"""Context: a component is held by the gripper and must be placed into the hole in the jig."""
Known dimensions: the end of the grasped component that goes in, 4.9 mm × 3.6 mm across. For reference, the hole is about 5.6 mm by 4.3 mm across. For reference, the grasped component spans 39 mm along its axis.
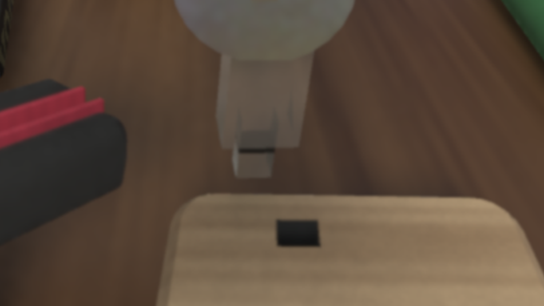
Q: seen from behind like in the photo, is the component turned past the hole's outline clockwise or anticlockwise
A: anticlockwise

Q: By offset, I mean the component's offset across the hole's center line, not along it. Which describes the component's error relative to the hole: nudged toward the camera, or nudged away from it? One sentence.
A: It's nudged away from the camera.

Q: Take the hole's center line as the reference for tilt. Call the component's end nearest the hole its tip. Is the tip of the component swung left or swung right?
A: It's swung left.

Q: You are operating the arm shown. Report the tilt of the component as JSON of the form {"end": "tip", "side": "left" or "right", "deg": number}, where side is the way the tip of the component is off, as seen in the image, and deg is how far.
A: {"end": "tip", "side": "left", "deg": 5}

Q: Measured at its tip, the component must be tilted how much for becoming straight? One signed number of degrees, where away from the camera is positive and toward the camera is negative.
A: +3°

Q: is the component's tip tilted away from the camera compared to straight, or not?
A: no

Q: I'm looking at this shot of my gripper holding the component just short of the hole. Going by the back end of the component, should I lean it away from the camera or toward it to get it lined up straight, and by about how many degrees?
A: Toward the camera, 3°

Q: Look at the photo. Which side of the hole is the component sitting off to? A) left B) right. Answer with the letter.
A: A

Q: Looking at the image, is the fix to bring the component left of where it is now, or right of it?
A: The fix is to bring it right.

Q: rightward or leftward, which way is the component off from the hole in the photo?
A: leftward
